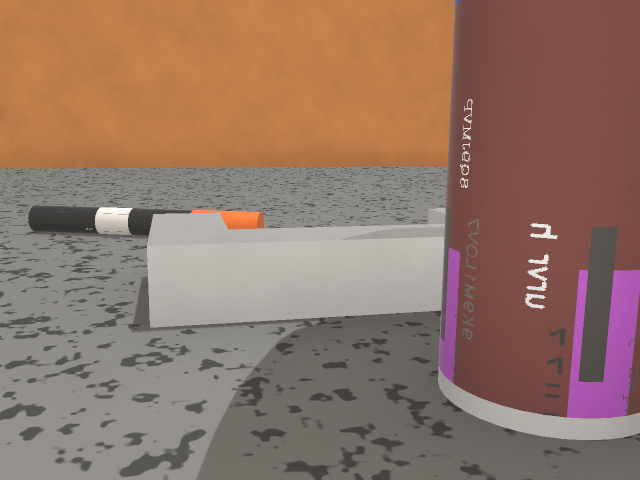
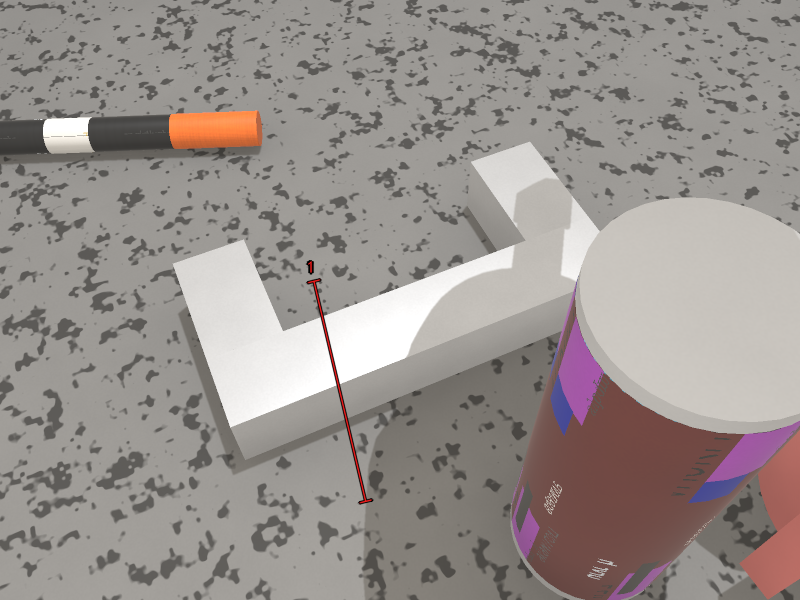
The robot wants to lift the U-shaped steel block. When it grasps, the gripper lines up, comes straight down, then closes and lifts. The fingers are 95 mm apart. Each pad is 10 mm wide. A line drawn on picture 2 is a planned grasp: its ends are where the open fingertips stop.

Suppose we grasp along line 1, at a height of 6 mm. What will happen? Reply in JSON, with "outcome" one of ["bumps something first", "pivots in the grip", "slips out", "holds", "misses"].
{"outcome": "pivots in the grip"}
